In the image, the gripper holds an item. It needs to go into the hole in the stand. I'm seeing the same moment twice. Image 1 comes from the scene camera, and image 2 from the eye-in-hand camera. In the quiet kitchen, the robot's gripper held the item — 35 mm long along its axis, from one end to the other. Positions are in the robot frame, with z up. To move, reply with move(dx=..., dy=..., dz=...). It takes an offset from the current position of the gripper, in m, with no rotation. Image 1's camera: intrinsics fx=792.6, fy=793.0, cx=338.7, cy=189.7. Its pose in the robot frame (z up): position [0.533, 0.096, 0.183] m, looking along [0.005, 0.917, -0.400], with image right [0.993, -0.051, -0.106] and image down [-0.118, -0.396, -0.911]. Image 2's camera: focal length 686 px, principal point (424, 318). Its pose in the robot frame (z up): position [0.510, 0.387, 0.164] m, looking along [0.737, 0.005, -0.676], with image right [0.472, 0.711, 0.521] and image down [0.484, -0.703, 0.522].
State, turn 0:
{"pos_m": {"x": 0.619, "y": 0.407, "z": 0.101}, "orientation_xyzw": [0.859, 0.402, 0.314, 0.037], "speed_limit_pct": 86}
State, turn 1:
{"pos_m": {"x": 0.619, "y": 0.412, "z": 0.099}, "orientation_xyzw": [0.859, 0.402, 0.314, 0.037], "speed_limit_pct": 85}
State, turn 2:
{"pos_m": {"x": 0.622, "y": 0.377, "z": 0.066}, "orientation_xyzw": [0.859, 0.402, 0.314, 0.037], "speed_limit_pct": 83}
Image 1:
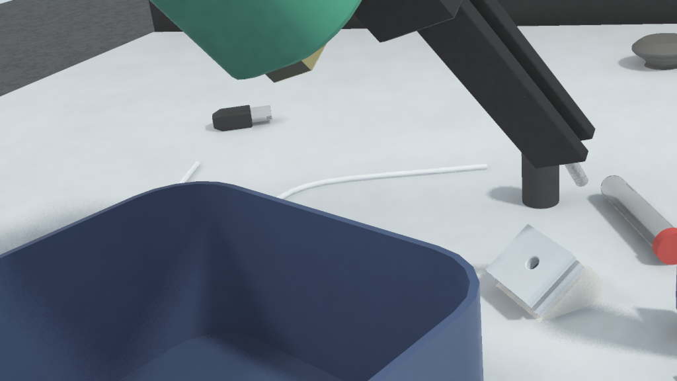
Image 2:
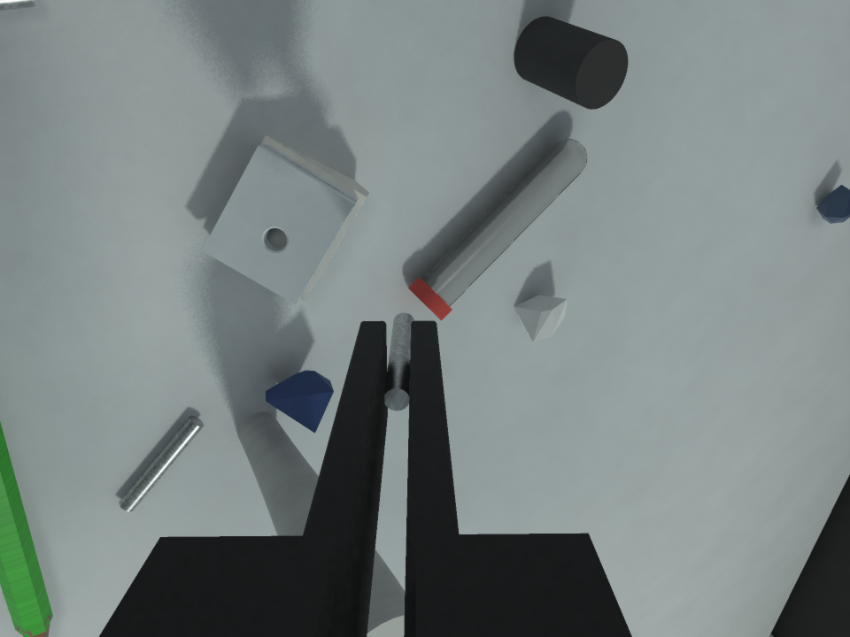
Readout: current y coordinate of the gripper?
0.377
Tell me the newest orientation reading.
[0.859, 0.402, 0.314, 0.037]
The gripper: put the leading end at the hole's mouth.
move(dx=-0.023, dy=-0.008, dz=-0.030)
